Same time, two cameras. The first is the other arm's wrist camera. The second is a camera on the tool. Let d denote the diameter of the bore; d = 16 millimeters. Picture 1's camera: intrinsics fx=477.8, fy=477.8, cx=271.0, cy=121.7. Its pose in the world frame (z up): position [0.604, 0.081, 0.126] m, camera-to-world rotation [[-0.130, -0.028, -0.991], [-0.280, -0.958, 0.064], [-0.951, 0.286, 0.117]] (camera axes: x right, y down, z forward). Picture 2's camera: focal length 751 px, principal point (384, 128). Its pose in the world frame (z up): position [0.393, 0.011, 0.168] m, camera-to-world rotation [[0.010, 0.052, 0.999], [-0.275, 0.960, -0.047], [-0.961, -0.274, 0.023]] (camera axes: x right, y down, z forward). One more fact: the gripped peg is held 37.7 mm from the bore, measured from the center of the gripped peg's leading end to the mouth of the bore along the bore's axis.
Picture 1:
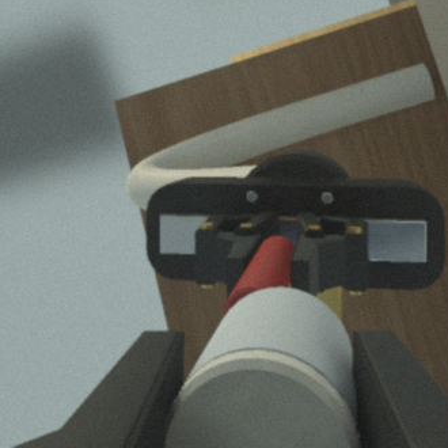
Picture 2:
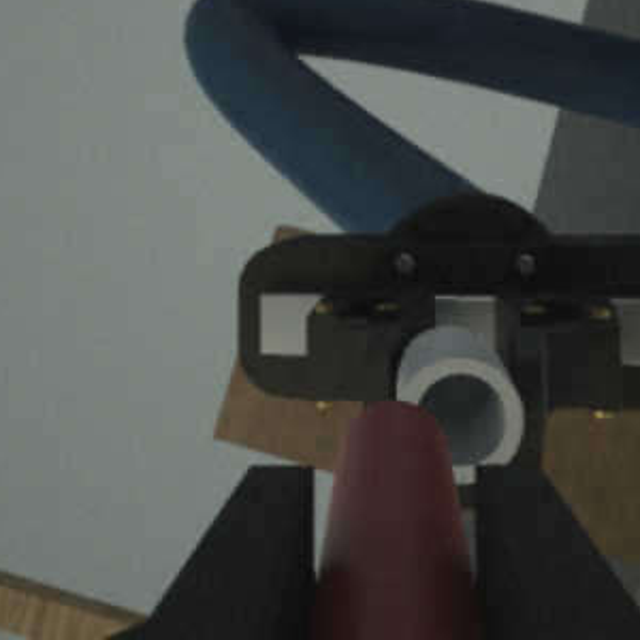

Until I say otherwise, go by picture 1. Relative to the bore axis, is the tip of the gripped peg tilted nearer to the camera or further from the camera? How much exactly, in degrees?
1° further
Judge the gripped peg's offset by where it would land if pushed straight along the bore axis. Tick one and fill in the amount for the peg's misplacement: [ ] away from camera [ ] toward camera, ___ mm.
Away from camera, 11.8 mm
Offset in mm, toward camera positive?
-11.8 mm
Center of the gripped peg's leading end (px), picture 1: (250, 317)
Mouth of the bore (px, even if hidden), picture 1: (282, 356)
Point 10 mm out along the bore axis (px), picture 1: (288, 331)
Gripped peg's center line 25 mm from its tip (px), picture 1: (265, 283)
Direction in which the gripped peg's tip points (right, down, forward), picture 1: [-0.13, -0.01, -0.99]
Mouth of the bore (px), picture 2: (460, 419)
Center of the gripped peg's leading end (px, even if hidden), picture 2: (394, 453)
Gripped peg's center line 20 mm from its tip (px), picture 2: (394, 532)
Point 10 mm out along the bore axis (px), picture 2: (466, 440)
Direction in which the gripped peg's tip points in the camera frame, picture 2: [0.01, 0.04, 1.00]
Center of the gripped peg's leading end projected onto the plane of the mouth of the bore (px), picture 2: (393, 371)
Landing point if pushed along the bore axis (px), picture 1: (210, 404)
